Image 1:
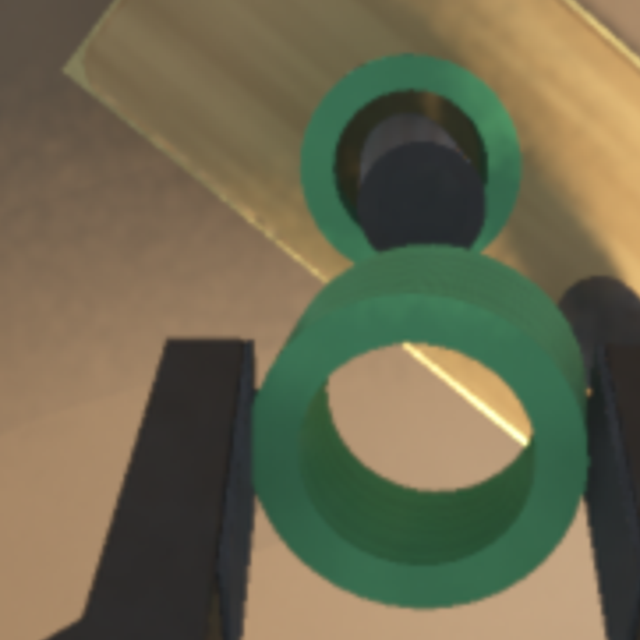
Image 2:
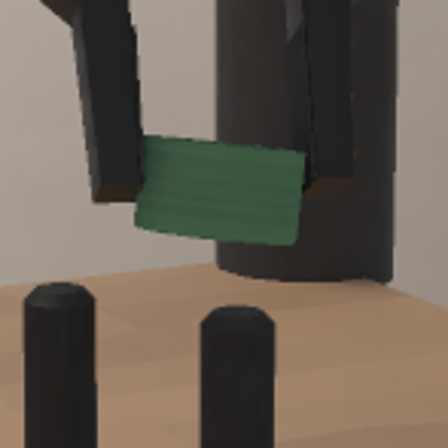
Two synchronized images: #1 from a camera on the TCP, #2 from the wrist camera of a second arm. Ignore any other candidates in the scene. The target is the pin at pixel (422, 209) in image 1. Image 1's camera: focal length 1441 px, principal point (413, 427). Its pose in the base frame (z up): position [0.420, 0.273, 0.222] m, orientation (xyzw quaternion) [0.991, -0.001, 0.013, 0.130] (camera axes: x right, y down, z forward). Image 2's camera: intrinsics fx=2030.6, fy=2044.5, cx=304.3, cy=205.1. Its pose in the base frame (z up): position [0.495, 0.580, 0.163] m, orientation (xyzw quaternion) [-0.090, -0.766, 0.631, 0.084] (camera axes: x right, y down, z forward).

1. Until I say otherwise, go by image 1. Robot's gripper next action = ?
Tilt the gripped collar's rear end 7.5 degrees right and 6.6 degrees up in the image, pivoting on its leading end. Move the gripped collar 15.9 mm up in the image. Then push it straight on.
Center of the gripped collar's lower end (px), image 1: (433, 392)
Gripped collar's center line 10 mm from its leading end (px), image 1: (422, 432)
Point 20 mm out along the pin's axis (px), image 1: (430, 236)
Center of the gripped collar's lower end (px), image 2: (214, 234)
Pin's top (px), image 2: (237, 311)
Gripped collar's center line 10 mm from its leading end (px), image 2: (221, 177)
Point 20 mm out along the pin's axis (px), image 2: (238, 193)
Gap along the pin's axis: 9.8 mm
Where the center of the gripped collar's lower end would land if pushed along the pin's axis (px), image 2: (214, 290)
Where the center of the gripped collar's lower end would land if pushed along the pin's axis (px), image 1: (429, 369)
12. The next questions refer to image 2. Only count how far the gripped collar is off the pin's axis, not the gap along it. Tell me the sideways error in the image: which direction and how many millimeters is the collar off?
Left, 4.0 mm
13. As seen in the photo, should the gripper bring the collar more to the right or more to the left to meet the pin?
It should bring it more to the right.
